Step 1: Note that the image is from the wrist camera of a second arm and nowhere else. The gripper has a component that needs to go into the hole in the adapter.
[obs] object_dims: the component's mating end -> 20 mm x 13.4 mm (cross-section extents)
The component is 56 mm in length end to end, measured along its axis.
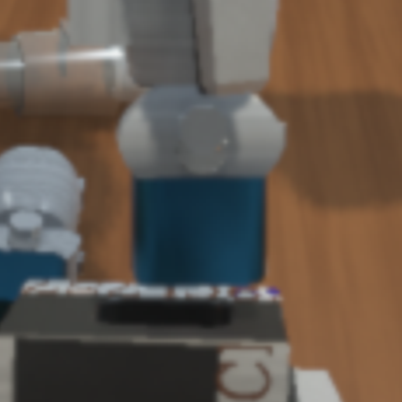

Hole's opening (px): (164, 311)
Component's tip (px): (198, 277)
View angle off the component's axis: 77 deg
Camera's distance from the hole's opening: 18.1 cm
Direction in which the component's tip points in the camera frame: [0.00, 1.00, 0.03]
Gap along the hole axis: 5 mm
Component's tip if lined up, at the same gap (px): (165, 276)
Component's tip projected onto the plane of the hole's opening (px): (197, 312)
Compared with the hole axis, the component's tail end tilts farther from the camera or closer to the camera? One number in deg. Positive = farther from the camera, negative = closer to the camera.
2
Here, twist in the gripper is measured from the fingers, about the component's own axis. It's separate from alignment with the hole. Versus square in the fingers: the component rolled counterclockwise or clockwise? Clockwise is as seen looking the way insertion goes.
Clockwise
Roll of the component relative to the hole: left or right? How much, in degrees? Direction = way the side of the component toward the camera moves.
Right, 6 deg
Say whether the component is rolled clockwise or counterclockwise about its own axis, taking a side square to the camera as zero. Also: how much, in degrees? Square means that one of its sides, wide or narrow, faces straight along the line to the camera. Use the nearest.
Counterclockwise, 5 deg
